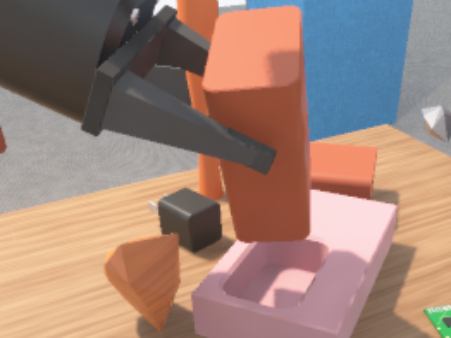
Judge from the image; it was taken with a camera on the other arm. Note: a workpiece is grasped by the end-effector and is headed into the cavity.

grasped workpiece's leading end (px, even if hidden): (274, 198)
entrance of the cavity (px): (278, 264)
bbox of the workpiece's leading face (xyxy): [235, 159, 309, 243]
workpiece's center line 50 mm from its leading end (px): (262, 104)
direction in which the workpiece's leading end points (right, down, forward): [0.13, 0.62, 0.78]
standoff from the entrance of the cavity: 37.7 mm
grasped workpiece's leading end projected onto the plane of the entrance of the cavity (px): (274, 264)
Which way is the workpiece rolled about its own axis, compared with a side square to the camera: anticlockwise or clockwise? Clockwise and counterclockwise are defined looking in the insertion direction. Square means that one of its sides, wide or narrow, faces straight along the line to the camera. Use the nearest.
clockwise
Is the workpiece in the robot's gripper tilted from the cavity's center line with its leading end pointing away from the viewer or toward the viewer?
away
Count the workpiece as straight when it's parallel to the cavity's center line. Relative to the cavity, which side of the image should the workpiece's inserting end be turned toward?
Left
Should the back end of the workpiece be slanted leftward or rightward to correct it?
It should be slanted rightward.
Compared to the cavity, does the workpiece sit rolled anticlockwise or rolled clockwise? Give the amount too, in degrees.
anticlockwise, 19.3 degrees
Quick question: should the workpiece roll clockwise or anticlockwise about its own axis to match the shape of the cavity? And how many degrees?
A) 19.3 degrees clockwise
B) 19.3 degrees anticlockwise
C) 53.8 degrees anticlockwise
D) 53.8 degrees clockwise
A
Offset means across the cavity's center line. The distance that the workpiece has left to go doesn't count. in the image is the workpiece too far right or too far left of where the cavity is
too far left
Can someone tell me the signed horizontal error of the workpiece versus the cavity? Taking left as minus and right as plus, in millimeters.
-2.0 mm
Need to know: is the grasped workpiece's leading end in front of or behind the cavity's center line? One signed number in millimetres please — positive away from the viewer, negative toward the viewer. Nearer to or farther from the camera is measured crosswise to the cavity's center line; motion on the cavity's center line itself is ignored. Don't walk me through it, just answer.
-0.6
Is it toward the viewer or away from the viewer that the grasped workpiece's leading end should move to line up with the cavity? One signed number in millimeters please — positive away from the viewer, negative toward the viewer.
0.6
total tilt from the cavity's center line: 15.2 degrees
